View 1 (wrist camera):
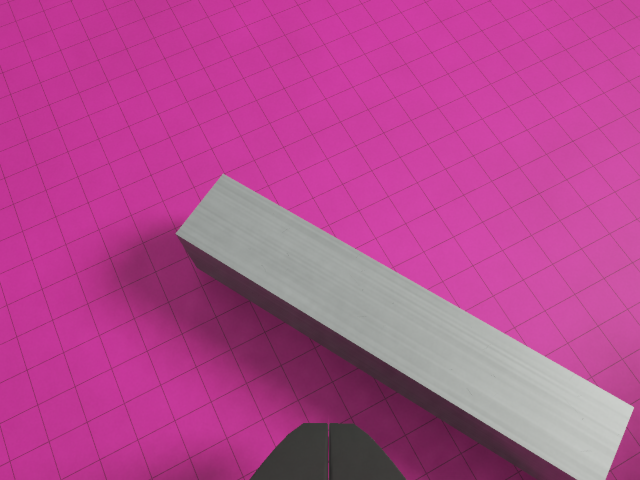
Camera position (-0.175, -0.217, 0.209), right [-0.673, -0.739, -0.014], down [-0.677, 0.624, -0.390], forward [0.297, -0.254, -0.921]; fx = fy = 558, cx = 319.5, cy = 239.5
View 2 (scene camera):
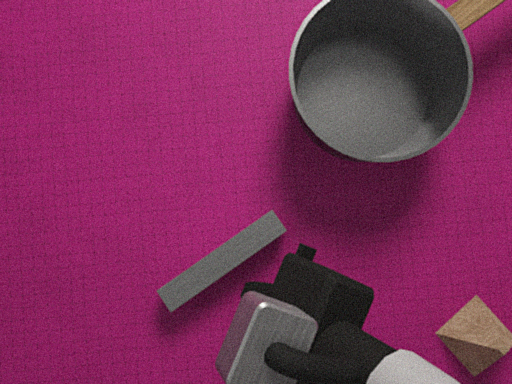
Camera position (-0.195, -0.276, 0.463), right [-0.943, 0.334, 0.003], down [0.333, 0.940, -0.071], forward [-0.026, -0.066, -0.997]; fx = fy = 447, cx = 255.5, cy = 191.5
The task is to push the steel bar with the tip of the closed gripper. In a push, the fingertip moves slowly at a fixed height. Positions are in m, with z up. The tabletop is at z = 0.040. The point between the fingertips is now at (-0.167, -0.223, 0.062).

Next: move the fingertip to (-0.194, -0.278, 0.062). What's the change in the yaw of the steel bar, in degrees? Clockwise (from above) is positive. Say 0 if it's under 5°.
-20

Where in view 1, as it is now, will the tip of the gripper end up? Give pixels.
(550, 364)

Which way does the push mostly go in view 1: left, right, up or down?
right

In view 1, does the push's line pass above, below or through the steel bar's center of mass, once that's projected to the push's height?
Below it

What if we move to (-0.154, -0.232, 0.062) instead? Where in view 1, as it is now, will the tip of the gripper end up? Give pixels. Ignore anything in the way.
(318, 369)

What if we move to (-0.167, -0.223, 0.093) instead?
(328, 422)

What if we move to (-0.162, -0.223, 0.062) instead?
(313, 417)
